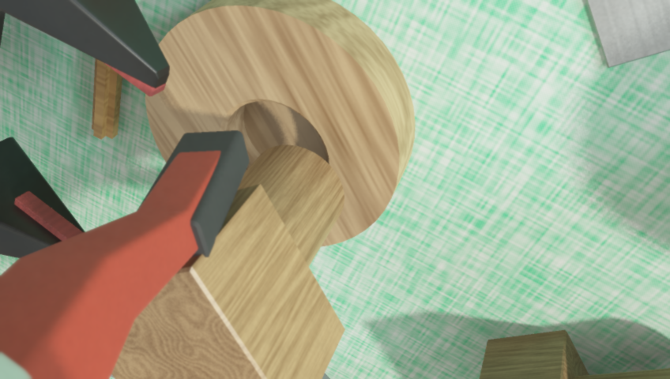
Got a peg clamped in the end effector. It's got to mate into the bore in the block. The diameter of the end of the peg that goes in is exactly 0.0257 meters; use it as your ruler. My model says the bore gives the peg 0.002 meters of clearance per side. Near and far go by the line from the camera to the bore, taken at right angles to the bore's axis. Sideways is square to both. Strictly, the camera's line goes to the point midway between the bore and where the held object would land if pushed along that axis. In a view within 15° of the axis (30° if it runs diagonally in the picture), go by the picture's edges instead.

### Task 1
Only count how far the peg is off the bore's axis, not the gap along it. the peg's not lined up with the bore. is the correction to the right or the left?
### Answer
to the left

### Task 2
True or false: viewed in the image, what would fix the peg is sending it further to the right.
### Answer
False

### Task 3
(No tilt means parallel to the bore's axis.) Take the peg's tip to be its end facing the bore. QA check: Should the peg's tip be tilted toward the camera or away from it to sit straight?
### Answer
The tip should be tilted 2° toward the camera.

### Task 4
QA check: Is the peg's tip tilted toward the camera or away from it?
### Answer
The tip is tilted 2° away from the camera.
